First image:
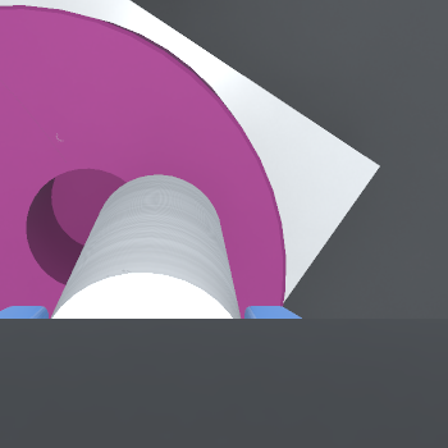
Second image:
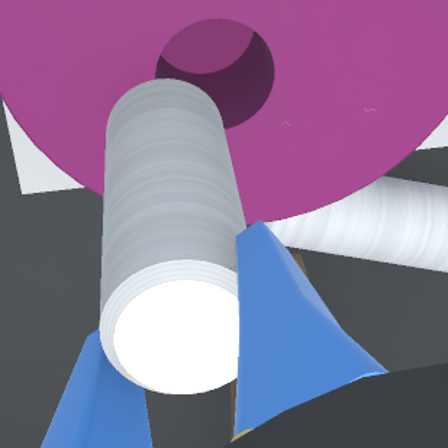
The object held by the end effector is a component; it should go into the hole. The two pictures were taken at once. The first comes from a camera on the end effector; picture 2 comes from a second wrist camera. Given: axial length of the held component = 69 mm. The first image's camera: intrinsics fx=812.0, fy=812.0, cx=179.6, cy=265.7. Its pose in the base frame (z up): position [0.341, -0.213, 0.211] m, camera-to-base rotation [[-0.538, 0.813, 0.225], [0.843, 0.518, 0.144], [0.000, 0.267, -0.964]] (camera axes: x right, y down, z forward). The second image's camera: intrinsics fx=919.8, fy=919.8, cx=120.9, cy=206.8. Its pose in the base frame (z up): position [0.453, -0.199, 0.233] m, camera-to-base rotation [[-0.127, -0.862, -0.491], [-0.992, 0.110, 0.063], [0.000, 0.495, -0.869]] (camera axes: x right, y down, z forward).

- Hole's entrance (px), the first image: [88, 230]
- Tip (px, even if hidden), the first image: [158, 235]
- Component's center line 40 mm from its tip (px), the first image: [151, 300]
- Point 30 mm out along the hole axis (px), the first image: [68, 272]
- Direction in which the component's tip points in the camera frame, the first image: [0.00, -0.27, 0.96]
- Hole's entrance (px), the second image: [214, 76]
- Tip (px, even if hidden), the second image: [164, 129]
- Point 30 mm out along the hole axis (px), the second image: [229, 139]
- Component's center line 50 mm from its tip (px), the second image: [177, 263]
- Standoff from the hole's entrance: 0.0056 m
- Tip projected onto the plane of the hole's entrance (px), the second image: [163, 117]
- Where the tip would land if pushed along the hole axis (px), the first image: [159, 228]
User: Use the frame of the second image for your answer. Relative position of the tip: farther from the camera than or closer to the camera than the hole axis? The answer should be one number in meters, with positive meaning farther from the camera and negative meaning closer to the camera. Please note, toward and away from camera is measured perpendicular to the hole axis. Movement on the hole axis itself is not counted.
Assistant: 0.0072
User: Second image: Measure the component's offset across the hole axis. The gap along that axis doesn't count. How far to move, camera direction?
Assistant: 7.2 mm toward the camera.
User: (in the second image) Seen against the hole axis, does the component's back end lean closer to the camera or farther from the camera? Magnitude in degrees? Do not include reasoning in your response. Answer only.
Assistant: 0°
